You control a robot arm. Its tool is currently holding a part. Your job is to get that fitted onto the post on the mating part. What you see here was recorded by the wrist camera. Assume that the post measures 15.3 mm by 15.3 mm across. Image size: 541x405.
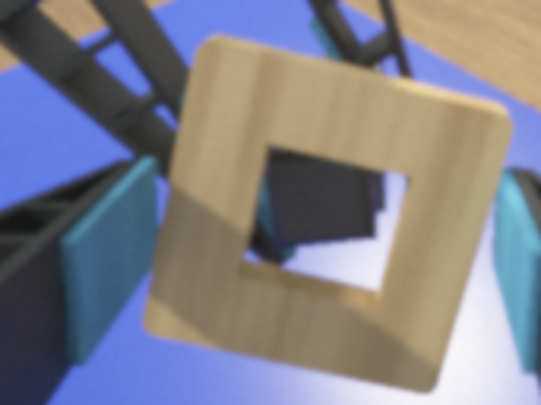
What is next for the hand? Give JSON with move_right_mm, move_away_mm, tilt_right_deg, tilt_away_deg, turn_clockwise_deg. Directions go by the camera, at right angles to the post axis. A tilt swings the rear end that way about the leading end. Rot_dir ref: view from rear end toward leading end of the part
{"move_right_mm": -1.5, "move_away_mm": -0.8, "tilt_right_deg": 0, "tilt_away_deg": 0, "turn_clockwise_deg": -20}
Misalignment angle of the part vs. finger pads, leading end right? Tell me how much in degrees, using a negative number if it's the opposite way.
0
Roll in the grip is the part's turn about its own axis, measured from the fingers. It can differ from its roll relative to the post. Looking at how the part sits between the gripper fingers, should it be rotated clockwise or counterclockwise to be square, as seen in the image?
Counterclockwise
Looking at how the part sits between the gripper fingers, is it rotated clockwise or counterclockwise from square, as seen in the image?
Clockwise
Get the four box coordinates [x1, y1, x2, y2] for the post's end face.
[271, 155, 364, 242]
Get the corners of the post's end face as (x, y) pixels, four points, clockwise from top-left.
(271, 164), (355, 155), (364, 234), (283, 242)
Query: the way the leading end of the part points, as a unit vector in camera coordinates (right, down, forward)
[-0.01, -0.25, 0.97]
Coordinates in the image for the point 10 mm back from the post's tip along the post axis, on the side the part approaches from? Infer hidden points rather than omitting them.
(312, 223)
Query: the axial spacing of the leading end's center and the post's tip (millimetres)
2.1 mm
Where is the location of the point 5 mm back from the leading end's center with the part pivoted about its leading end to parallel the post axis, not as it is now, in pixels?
(324, 223)
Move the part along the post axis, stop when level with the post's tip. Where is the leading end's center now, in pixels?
(327, 207)
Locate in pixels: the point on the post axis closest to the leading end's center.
(317, 204)
